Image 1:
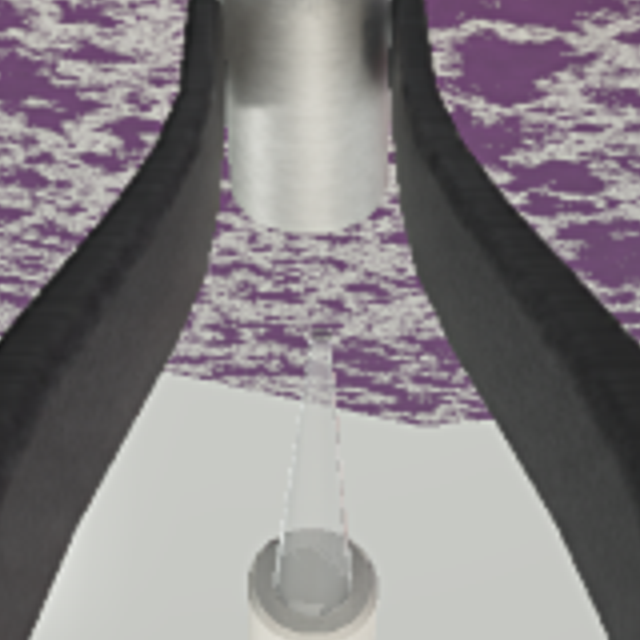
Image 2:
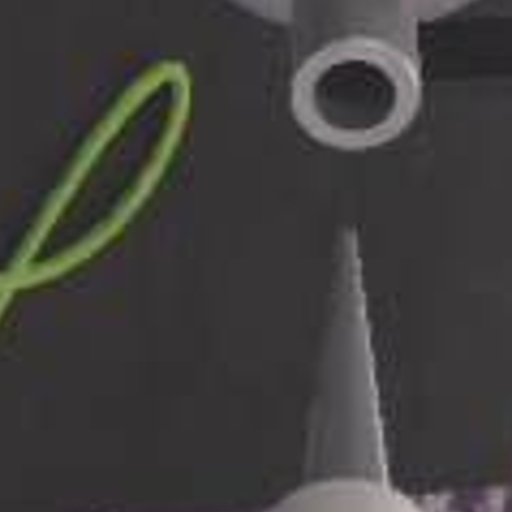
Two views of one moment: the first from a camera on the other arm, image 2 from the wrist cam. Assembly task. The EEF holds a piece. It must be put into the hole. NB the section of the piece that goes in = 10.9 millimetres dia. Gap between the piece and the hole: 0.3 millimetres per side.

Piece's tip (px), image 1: [320, 335]
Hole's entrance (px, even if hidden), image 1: [309, 180]
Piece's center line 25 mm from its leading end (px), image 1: [316, 465]
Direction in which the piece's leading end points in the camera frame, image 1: [0.01, -0.83, -0.56]
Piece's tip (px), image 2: [346, 235]
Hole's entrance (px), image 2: [354, 96]
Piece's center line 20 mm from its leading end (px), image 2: [346, 343]
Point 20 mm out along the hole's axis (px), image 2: [354, 194]
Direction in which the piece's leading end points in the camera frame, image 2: [0.01, -0.81, 0.58]
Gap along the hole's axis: 27 mm
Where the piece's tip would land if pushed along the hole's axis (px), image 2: [346, 103]
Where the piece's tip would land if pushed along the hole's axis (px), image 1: [318, 174]

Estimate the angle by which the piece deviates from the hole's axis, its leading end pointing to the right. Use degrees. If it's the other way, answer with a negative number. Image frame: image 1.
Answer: 2

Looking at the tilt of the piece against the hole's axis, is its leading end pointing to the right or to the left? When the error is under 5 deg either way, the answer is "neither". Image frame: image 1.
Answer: neither

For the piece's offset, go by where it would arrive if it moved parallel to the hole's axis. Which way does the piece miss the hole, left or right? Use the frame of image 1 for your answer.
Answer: right

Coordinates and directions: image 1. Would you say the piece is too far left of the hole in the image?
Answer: No
